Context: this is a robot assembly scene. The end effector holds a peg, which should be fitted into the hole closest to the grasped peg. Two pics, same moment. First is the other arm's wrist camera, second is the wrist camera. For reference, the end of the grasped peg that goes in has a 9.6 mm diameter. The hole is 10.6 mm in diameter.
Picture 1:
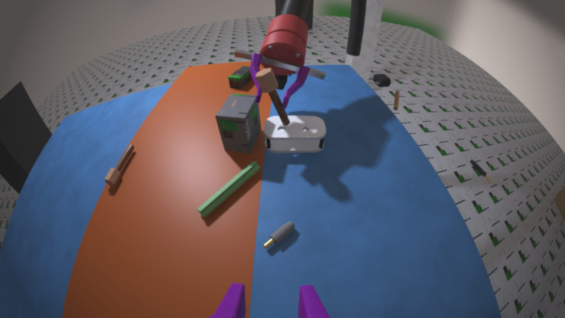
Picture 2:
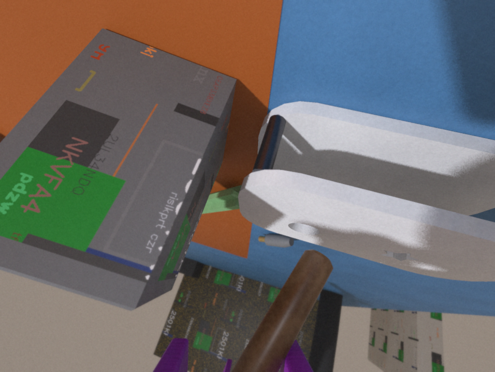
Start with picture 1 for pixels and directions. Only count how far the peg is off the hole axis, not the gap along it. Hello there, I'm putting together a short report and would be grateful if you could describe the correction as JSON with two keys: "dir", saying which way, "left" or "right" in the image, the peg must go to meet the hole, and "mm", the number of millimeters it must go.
{"dir": "left", "mm": 6.3}
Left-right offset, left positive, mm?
-6.3 mm
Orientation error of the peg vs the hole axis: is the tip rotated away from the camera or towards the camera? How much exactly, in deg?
Towards, 3 deg
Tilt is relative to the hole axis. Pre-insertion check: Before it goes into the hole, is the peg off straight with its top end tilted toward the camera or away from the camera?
Its top end is tilted 3° away from the camera.
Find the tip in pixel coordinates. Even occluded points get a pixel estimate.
(286, 123)
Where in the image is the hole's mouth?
(281, 129)
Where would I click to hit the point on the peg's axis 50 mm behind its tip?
(271, 90)
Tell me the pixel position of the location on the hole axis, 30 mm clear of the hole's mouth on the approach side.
(281, 109)
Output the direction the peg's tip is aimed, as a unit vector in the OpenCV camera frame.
[0.35, 0.66, 0.67]
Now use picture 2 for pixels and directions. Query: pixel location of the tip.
(320, 256)
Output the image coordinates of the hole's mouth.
(303, 229)
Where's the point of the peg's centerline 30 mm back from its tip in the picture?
(265, 351)
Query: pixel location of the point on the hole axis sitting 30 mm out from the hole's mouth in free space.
(283, 329)
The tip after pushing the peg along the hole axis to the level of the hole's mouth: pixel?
(324, 233)
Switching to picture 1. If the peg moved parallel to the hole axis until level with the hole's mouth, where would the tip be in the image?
(286, 128)
